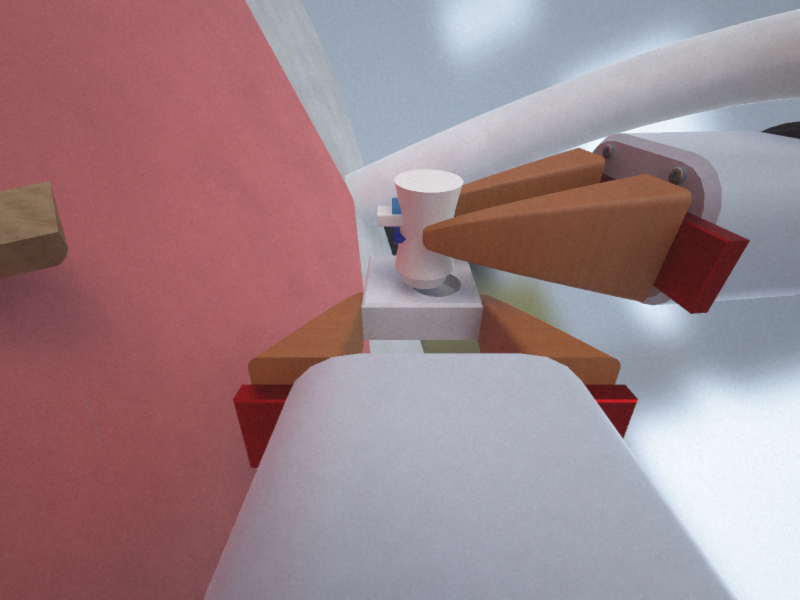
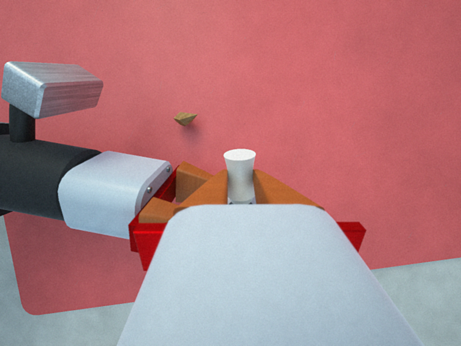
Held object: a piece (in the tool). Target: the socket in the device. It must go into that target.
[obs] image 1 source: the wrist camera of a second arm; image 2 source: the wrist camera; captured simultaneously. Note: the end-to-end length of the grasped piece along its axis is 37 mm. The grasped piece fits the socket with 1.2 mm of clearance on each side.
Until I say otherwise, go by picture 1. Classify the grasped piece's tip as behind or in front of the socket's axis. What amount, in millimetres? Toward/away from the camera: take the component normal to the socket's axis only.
In front, 1 mm

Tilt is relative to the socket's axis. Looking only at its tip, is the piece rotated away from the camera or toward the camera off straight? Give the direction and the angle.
Away from the camera, 3°
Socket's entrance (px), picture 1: (435, 283)
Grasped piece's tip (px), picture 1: (423, 277)
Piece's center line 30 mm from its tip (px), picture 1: (427, 200)
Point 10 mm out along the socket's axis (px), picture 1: (437, 259)
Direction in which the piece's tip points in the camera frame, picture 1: [-0.01, 0.80, 0.60]
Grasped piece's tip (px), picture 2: (241, 199)
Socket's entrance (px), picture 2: (240, 206)
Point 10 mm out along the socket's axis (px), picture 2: (241, 194)
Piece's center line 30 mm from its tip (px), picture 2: (239, 163)
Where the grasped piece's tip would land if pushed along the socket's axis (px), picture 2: (241, 202)
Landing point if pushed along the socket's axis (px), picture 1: (423, 283)

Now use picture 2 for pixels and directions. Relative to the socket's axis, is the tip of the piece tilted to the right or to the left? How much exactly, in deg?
Right, 3°

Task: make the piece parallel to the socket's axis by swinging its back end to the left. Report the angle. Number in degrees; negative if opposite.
-3
